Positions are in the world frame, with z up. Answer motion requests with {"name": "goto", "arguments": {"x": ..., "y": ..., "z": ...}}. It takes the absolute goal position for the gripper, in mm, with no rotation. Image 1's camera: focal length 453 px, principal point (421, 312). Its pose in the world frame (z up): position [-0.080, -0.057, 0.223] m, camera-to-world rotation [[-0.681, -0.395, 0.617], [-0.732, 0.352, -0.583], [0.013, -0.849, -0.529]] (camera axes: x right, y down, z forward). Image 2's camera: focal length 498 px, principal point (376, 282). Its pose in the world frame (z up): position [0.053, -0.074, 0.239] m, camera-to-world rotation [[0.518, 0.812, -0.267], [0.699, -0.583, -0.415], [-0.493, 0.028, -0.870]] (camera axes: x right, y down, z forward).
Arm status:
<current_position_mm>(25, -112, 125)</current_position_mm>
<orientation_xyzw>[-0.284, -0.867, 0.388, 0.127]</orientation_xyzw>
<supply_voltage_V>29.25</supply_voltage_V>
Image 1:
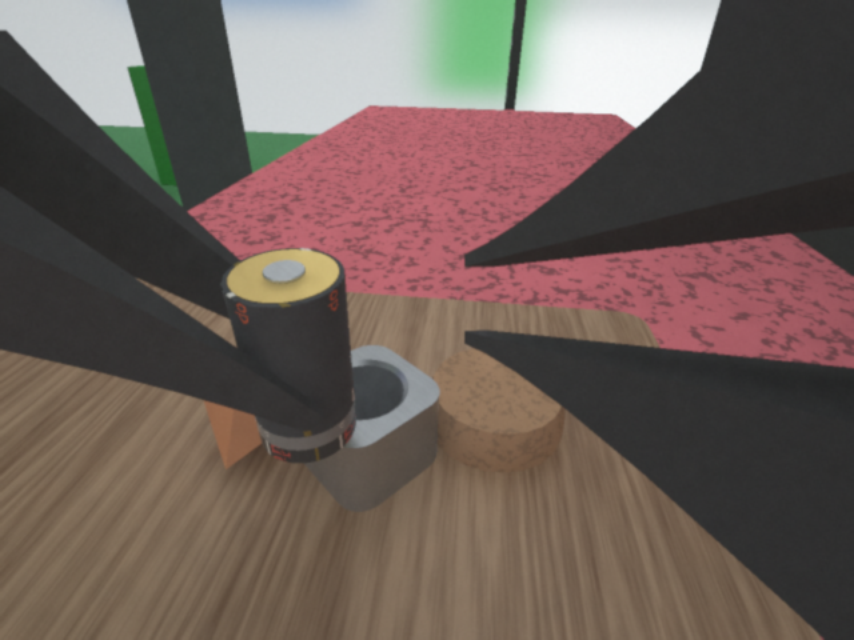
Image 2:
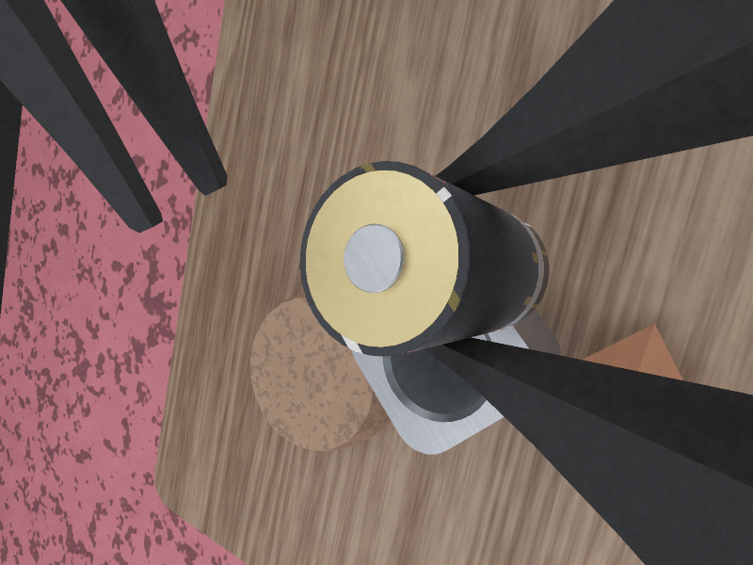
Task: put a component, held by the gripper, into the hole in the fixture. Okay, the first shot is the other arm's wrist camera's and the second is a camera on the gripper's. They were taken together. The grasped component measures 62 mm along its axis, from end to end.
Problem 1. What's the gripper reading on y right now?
-112 mm

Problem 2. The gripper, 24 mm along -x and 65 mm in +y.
{"name": "goto", "arguments": {"x": 1, "y": -47, "z": 125}}
